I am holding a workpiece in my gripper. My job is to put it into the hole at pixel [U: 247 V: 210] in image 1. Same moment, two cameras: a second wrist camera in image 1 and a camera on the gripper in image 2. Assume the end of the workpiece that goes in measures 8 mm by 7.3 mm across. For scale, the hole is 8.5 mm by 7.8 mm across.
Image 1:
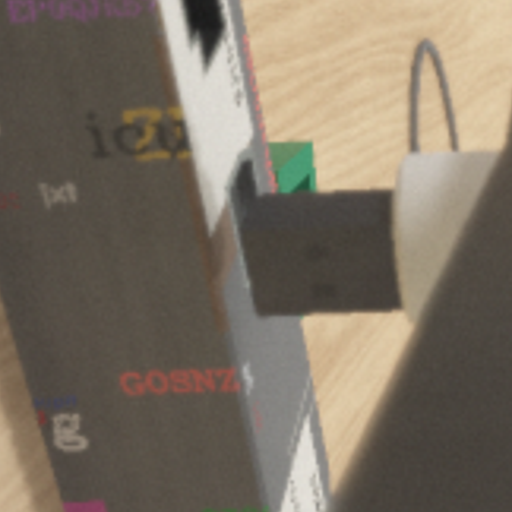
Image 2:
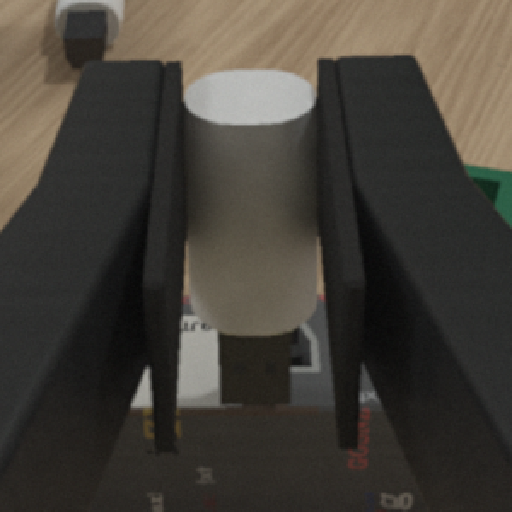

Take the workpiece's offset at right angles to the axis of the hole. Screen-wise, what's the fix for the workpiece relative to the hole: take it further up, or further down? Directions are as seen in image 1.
Take it further up on the screen.
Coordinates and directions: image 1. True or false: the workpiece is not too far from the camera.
True
